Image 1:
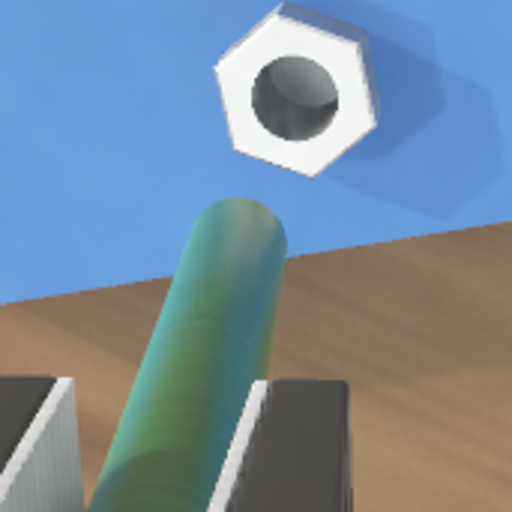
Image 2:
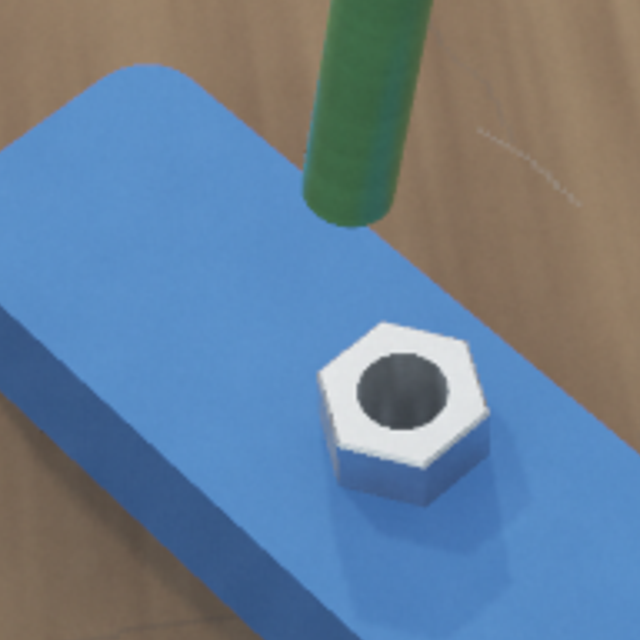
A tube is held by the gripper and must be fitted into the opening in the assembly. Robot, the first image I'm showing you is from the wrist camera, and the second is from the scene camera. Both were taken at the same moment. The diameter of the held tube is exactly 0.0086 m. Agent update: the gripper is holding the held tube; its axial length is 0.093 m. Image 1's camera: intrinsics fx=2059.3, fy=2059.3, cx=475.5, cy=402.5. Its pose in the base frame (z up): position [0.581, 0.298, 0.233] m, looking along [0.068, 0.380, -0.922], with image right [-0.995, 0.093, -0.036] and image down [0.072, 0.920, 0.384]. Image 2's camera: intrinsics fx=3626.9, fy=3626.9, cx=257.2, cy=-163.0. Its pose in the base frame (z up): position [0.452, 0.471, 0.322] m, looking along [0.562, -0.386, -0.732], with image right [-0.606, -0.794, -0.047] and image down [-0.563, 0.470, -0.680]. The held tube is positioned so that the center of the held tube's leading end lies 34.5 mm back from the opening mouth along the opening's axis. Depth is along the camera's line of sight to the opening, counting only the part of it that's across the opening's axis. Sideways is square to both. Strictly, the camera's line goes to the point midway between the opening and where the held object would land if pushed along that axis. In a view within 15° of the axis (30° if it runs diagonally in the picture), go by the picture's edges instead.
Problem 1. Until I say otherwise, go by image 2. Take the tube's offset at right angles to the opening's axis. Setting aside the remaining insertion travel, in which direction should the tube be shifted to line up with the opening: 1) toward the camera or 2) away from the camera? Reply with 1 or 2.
2

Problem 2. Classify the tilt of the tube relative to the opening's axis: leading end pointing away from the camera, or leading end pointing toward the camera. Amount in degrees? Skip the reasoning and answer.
1° away

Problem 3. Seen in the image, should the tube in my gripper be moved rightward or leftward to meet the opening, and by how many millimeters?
Rightward, 4.4 mm

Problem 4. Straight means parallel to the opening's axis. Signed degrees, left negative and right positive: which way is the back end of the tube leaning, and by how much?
+8°

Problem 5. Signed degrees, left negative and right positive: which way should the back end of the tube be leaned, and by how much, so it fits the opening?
-8°
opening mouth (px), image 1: [294, 98]
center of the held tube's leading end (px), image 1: [238, 245]
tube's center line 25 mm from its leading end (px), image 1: [220, 315]
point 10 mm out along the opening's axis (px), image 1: [283, 124]
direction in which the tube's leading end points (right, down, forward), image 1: [-0.05, -0.29, 0.96]
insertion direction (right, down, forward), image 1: [0.04, -0.38, 0.92]
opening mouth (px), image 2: [402, 391]
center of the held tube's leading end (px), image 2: [348, 188]
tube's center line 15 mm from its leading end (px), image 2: [366, 87]
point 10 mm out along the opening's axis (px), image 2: [400, 331]
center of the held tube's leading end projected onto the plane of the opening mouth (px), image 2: [358, 404]
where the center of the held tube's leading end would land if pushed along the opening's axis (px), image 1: [285, 140]

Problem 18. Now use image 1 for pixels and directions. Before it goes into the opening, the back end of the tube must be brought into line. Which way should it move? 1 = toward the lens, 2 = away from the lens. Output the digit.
2

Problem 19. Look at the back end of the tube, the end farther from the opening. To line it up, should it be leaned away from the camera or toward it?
Away
